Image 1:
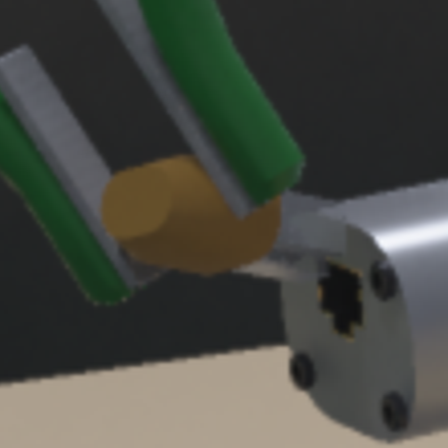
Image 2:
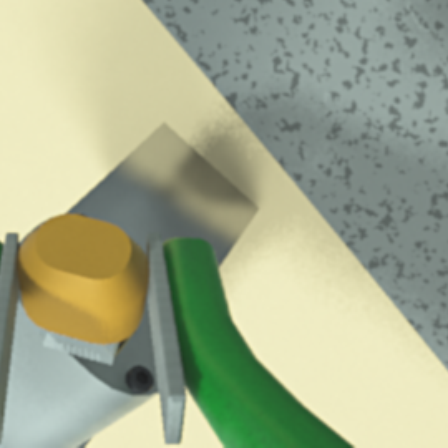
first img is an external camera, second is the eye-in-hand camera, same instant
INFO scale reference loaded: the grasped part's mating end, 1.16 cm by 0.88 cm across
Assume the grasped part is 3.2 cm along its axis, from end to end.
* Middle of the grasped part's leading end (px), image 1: [313, 237]
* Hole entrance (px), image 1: [339, 291]
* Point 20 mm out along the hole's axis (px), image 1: [200, 320]
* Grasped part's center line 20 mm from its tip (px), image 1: [205, 215]
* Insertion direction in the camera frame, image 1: [0.88, -0.23, 0.42]
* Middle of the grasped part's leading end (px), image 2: [83, 338]
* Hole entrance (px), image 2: [98, 319]
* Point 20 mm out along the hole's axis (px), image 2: [160, 263]
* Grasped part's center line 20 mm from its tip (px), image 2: [83, 287]
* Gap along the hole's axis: 3 mm
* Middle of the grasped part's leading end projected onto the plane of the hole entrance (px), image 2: [74, 345]
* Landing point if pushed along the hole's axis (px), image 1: [335, 232]

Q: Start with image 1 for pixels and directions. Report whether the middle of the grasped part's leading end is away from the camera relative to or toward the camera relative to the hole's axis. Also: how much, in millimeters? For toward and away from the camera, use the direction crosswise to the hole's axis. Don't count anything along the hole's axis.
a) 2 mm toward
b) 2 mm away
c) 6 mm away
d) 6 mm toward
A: a

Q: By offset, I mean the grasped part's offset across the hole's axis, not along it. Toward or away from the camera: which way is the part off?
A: Toward the camera

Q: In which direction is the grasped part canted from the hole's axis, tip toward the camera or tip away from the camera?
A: Away

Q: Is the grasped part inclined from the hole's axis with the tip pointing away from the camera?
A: Yes

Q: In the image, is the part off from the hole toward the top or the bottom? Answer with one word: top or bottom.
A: top

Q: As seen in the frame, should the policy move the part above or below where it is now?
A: Below

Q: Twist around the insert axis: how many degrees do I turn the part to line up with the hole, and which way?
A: 20°, clockwise

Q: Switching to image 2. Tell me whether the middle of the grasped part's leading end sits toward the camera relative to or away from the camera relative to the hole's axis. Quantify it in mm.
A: Toward, 8 mm

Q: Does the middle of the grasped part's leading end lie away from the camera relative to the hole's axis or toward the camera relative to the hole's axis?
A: Toward
